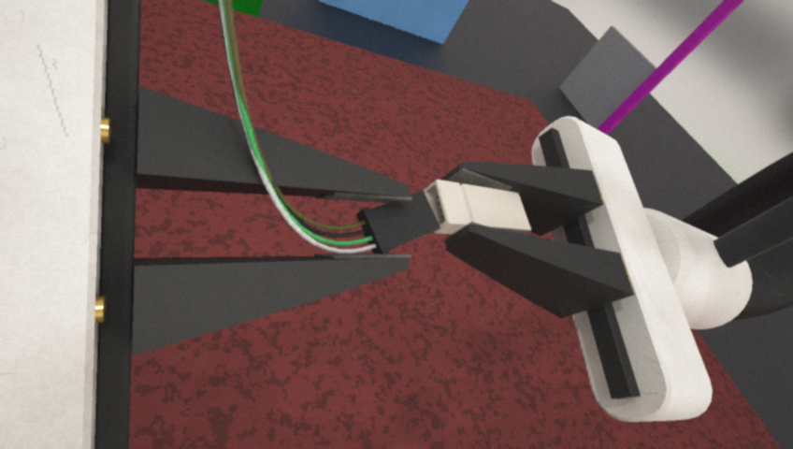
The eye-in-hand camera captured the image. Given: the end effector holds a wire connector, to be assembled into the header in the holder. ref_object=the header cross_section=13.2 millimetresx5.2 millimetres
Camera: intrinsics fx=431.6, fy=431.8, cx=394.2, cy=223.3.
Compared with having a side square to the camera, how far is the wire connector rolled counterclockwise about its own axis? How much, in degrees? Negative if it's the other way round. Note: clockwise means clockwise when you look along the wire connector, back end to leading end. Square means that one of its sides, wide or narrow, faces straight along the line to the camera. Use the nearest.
6
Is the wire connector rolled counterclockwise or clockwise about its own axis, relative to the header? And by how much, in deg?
clockwise, 7 degrees
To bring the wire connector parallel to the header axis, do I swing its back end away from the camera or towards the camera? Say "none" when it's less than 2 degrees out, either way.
none
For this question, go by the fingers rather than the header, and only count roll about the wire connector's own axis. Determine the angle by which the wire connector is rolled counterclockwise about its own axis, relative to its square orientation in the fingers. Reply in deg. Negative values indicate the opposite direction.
16
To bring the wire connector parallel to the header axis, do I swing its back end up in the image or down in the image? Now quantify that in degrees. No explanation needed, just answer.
up, 22 degrees
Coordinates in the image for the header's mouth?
[435, 206]
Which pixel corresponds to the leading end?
[428, 211]
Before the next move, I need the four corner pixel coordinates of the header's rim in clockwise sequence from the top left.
[425, 191], [435, 184], [445, 221], [434, 228]
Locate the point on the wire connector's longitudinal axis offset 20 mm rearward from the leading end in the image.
[376, 231]
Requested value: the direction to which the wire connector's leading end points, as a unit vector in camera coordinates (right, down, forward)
[0.80, -0.31, 0.52]
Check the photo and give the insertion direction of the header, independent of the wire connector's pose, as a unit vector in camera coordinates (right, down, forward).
[0.81, 0.06, 0.59]
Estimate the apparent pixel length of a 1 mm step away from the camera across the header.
2.1
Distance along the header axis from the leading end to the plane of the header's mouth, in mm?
2.6 mm
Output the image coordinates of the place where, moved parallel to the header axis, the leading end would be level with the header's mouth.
[434, 211]
